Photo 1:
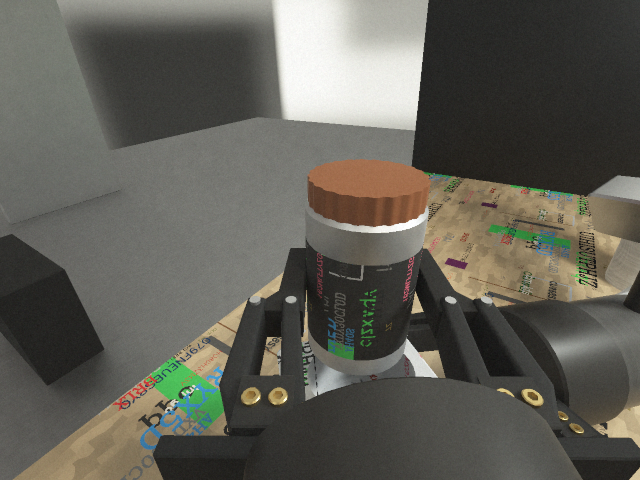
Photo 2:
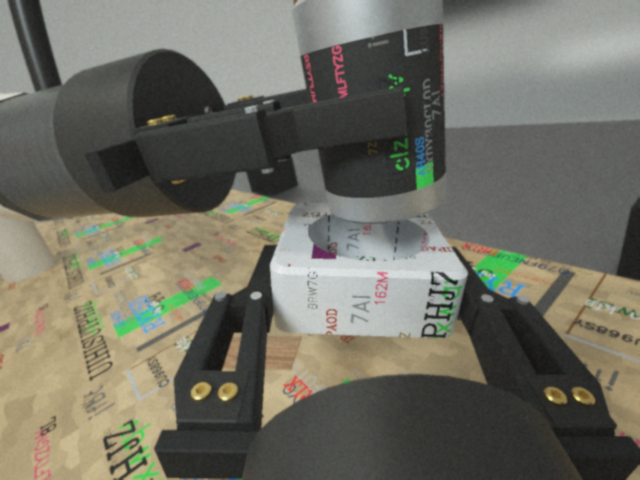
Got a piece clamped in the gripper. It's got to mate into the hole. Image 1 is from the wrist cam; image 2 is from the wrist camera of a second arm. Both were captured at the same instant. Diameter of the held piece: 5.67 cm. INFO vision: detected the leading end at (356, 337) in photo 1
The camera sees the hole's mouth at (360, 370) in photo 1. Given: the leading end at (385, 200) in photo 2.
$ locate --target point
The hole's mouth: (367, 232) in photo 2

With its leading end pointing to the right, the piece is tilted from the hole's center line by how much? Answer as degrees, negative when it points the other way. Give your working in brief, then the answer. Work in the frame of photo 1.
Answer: Leading end at (356, 337)
50 mm back along its center line: (361, 266)
If it were straight, that would be at (352, 258)
The difference has a component of 8.3 px to the right
At about 1.9 px/mm, that's 8.3 / 1.9 = 4.4 mm
Its tail end leans asin(4.4 / 50) = 5° that way, so its leading end points to the left
So: -5

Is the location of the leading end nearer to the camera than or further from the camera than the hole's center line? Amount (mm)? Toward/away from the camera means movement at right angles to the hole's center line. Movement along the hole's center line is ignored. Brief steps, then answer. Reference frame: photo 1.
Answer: Photo 1: leading end at (356, 337), hole at (360, 370)
Photo 2: leading end at (385, 200), hole at (367, 232)
Let g be the gap along the axis, d the offset away from photo 1's camera, and s the offset to the right in photo 1
s ≈ -1.6 mm
In photo 1 it looks 18.3 mm out along the axis: 0.76 g + 0.65 d = 18.3
In photo 2 it looks 7.7 mm across the axis (right is positive): 0.98 d - 0.18 s = 7.7
Solving: g = 17.6 mm, d = 7.6 mm
So: Further, 7.6 mm

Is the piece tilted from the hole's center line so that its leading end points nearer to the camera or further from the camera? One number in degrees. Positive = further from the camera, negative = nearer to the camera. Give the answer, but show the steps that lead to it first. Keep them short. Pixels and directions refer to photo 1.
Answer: If it were straight, the piece would be seen about 55° from end-on
It's seen about 45° from end-on
Its tail end leans 55 - 45 = 10° nearer to the camera, so its leading end points further from the camera
So: 10
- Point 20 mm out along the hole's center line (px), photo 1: (358, 341)
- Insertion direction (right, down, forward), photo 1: [0.07, 0.95, 0.32]
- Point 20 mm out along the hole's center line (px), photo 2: (370, 195)
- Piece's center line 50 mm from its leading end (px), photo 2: (373, 92)
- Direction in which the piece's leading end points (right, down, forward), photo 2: [0.19, 0.88, 0.44]
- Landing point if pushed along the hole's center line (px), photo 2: (382, 233)
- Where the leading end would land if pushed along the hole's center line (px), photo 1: (357, 362)

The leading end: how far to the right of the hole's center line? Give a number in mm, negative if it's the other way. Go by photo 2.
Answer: 7.7

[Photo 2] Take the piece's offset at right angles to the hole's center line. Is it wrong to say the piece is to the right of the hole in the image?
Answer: No
